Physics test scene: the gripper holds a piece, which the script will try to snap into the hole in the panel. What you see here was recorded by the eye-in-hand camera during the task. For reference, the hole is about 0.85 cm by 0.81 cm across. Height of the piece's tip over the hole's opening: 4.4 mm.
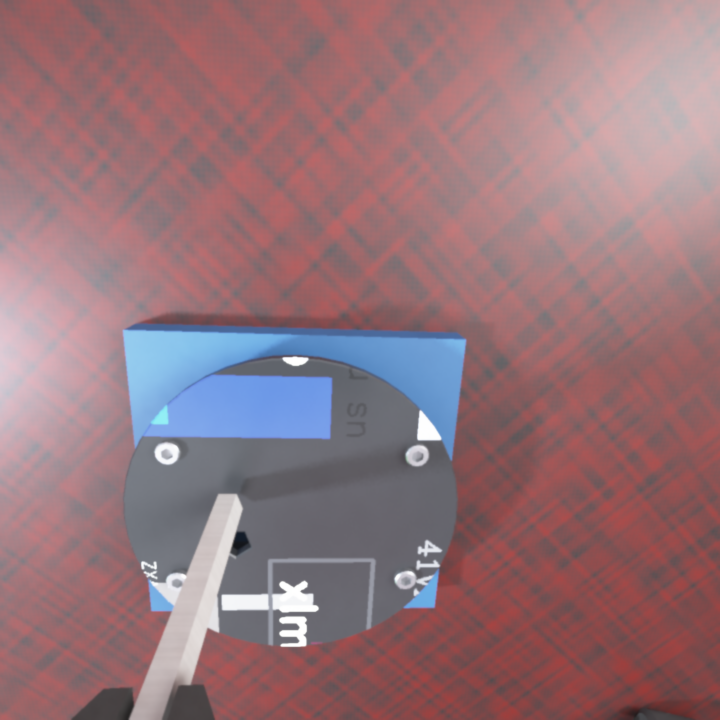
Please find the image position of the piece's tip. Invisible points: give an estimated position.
(228,503)

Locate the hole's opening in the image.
(235,543)

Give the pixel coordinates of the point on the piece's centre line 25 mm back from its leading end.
(202,576)

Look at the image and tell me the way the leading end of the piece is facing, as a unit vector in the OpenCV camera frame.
[-0.04, -0.33, 0.94]

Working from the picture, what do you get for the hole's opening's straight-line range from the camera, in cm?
14.1 cm

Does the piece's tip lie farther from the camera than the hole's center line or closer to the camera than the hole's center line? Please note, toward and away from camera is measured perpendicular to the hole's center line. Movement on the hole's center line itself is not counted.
Closer

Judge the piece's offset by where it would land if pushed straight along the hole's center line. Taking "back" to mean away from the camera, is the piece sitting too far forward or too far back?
too far forward

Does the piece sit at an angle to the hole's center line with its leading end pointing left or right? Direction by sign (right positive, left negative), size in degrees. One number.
1

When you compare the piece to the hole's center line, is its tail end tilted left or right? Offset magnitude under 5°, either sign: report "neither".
neither

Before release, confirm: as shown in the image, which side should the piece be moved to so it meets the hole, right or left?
Right

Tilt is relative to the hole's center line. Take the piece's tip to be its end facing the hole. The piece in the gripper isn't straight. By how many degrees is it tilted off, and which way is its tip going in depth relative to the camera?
2°, tip toward the camera
